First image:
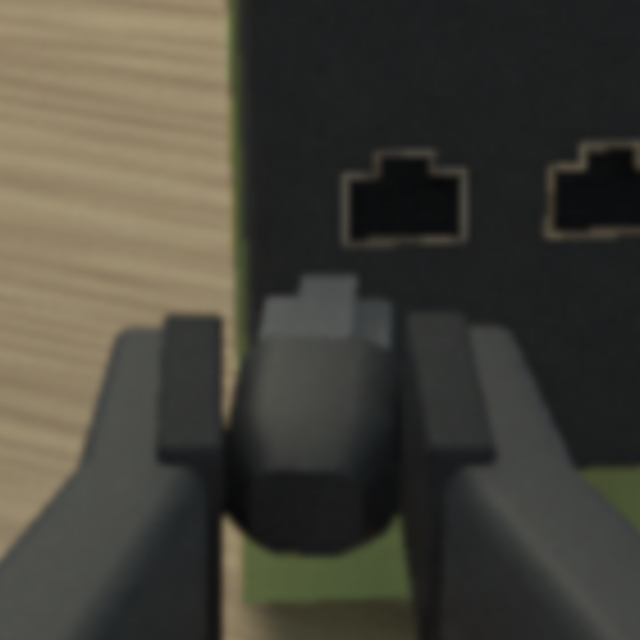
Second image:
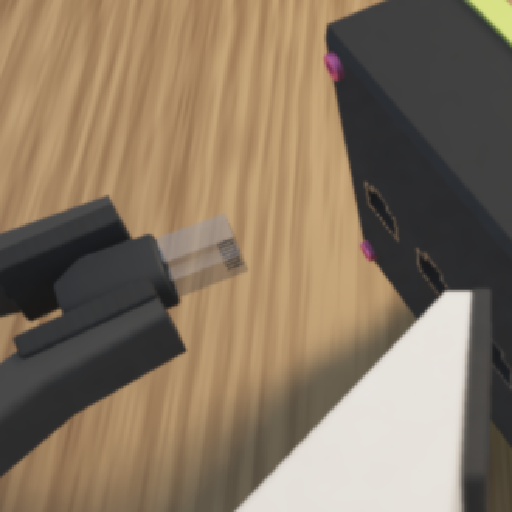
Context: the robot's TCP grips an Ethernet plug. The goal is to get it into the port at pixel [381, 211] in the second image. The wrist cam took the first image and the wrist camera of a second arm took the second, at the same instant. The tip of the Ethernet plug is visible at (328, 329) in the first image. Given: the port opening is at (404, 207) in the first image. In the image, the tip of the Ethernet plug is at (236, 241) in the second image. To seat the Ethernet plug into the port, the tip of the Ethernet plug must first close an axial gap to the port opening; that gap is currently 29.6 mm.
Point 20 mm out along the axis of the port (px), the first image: (427, 281)
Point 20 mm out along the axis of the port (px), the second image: (299, 253)
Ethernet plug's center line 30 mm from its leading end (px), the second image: (93, 295)
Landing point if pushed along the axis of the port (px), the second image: (358, 181)
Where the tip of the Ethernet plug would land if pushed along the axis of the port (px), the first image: (304, 214)
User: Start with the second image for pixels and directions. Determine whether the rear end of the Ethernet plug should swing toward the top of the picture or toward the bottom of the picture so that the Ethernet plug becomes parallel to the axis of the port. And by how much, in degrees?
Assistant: Down, 6.1 degrees
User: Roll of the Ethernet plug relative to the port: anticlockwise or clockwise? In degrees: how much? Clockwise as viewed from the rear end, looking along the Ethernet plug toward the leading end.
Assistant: Clockwise, 1.6 degrees
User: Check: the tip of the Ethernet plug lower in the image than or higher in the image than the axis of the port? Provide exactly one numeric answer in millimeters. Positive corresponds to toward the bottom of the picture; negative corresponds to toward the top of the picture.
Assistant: -8.2
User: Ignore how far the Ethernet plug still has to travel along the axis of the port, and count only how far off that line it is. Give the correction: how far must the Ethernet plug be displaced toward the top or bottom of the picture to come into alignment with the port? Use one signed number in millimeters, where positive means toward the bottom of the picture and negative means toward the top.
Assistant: +8.2 mm
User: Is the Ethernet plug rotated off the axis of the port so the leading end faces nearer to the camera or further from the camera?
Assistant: Nearer
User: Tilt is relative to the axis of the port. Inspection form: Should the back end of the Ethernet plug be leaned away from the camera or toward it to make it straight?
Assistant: The back end should be leaned 4.8° toward the camera.
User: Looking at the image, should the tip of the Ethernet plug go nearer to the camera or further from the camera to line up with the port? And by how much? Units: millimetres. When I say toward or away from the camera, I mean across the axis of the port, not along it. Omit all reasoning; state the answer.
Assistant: Nearer, 6.5 mm
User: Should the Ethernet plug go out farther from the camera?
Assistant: No
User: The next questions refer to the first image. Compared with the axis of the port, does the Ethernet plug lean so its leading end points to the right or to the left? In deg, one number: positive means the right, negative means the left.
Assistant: 7.6
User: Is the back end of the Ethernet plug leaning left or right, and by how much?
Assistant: Left, 7.6°
